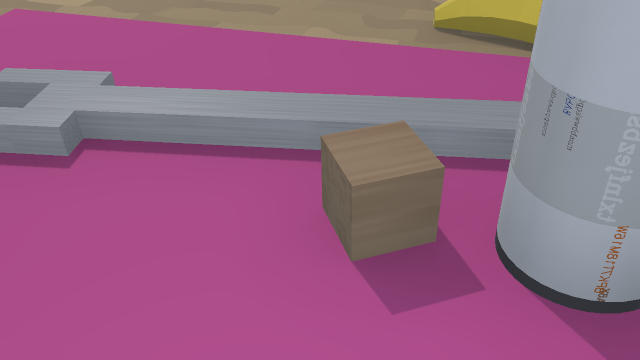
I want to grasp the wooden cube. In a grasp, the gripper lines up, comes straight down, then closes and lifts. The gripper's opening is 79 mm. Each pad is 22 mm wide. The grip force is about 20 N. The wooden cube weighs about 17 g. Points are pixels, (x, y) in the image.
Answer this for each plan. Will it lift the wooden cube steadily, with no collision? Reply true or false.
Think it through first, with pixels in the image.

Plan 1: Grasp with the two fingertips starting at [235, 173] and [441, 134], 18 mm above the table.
Way in: clear.
The fingers overlap it by 13 mm from their tips.
They meet a corner or a slope.
That's too steep for friction to hold.
Answer: false
